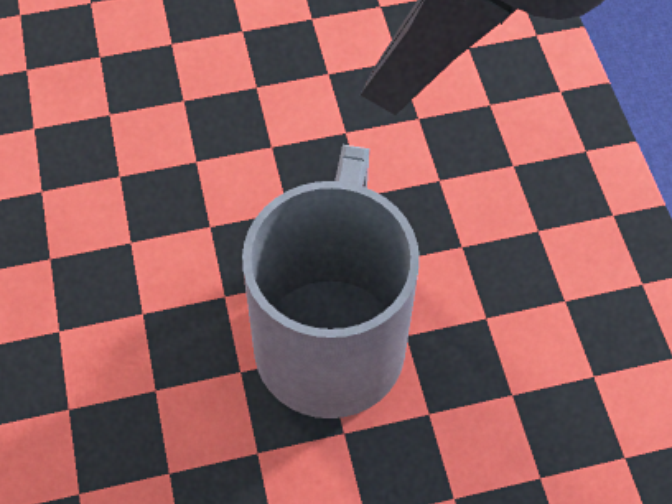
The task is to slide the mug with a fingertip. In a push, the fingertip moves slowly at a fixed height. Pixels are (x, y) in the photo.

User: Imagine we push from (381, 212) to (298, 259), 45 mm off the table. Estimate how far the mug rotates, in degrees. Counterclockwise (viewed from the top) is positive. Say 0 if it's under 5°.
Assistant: 21
